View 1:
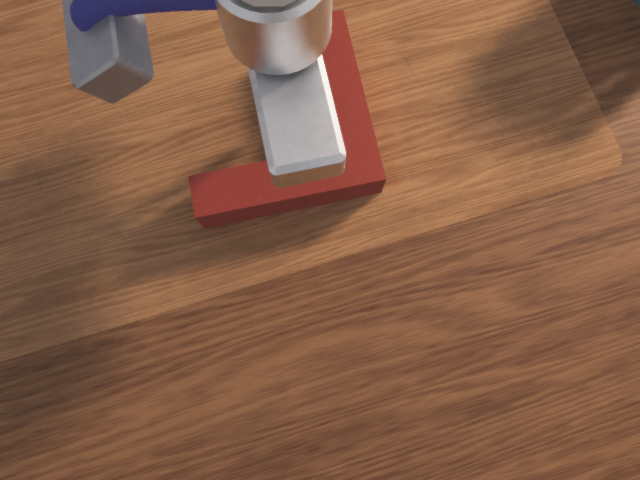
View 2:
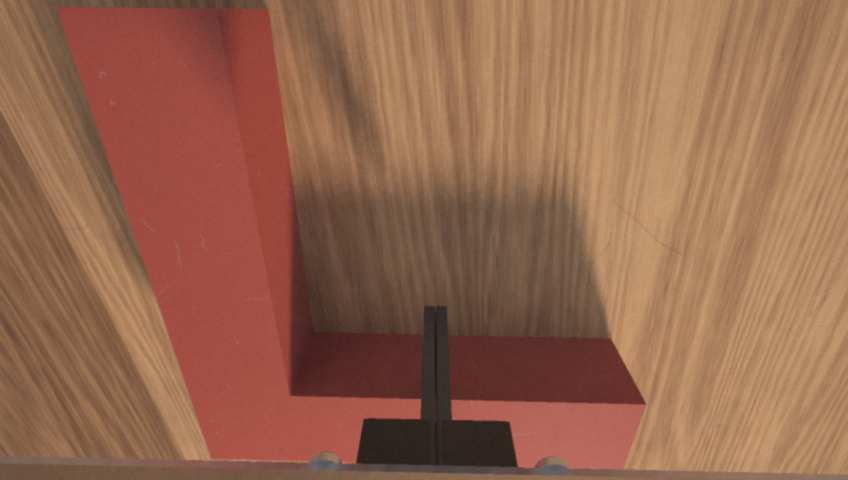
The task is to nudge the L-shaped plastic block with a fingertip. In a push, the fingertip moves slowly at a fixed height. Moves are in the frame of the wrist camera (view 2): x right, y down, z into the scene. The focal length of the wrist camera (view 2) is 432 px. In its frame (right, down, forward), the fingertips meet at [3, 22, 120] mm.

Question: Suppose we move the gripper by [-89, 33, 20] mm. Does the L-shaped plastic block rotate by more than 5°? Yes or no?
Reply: No

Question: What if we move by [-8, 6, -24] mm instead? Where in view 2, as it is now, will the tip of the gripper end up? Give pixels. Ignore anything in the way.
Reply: [400, 366]

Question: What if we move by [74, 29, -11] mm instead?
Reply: [733, 442]
